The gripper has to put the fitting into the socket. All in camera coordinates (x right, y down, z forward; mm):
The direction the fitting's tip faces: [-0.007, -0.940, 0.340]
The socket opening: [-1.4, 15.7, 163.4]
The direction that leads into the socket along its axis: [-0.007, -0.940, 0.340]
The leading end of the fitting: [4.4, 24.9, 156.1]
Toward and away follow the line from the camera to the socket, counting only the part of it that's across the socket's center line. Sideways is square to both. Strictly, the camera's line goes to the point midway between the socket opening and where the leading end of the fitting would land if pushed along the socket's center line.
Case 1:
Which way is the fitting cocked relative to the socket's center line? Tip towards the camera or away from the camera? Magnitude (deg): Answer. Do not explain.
0°

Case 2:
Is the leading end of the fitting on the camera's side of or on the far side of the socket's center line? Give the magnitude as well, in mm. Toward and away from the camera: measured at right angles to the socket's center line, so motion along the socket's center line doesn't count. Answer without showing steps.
4 mm to the camera's side

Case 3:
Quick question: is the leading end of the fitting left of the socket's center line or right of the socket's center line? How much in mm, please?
6 mm right
